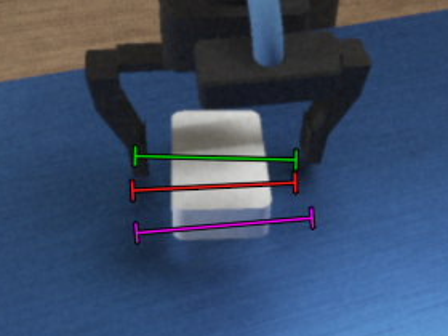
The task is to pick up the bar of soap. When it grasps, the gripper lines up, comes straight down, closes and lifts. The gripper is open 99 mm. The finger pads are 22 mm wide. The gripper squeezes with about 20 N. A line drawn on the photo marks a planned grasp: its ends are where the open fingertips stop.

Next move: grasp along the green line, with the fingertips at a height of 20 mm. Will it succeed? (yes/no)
yes
